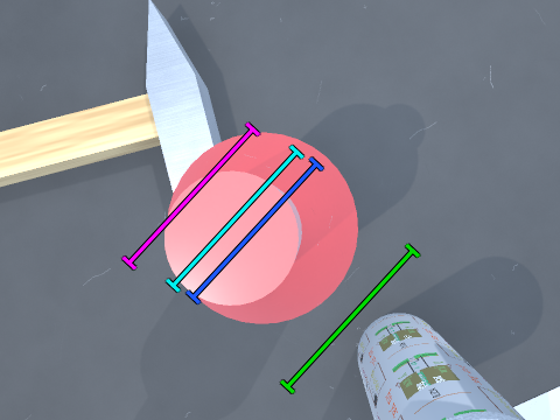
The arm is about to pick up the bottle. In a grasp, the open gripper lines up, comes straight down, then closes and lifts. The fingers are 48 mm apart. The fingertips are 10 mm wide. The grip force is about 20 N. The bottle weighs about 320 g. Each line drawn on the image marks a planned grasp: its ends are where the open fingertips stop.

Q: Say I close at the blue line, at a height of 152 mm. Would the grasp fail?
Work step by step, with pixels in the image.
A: Open fingertips: [193, 297] and [316, 163]
Way in: clear.
The fingers overlap it by 24 mm from their tips.
Width at the pads: 27 mm
Once gripped, the pads press on it head-on.
Weight: about 320 g
Center of mass: [276, 223], 1 mm horizontally from the middle of where it's gripped
The pads can hold that.
Answer: No.
